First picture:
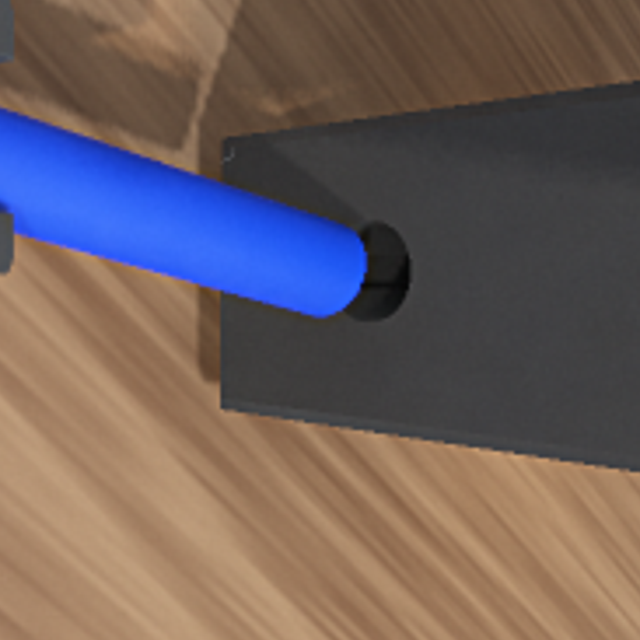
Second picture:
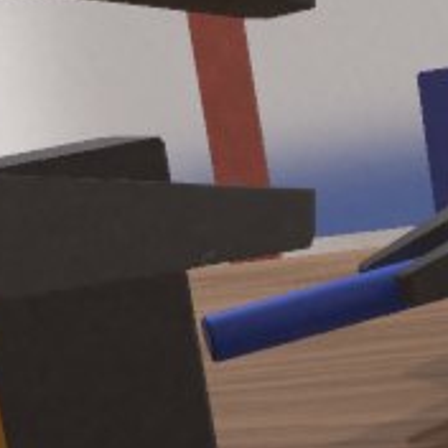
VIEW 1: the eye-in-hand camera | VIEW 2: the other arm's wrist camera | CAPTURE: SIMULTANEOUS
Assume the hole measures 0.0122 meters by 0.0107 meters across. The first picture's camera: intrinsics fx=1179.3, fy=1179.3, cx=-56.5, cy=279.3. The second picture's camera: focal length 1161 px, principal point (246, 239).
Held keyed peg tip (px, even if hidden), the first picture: (329, 270)
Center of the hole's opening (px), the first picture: (368, 271)
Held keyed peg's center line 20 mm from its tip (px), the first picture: (182, 225)
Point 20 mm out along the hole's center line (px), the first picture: (221, 270)
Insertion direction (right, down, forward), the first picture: [0.87, 0.00, 0.49]
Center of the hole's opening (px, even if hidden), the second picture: (176, 354)
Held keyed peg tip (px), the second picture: (206, 336)
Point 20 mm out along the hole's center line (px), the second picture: (255, 331)
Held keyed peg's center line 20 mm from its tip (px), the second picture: (290, 313)
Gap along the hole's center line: 0.0079 m
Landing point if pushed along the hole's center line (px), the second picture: (174, 345)
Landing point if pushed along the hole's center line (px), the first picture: (384, 270)

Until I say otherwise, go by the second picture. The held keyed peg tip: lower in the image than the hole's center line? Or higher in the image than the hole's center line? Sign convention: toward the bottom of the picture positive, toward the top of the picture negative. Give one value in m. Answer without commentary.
-0.0020

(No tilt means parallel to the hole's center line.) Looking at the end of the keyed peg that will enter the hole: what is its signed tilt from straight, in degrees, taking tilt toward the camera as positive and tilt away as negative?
-12°

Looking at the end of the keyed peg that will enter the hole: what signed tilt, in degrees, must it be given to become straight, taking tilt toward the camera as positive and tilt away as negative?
12°

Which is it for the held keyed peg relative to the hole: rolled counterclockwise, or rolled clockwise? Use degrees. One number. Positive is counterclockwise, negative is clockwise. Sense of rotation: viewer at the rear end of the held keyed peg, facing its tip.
1

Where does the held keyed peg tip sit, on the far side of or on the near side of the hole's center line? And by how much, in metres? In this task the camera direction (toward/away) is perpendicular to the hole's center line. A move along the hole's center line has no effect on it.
0.0006 m to the near side

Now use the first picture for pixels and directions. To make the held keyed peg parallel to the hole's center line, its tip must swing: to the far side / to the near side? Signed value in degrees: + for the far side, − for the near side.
-3

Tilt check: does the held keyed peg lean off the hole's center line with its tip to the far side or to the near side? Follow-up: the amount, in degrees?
3 degrees to the far side
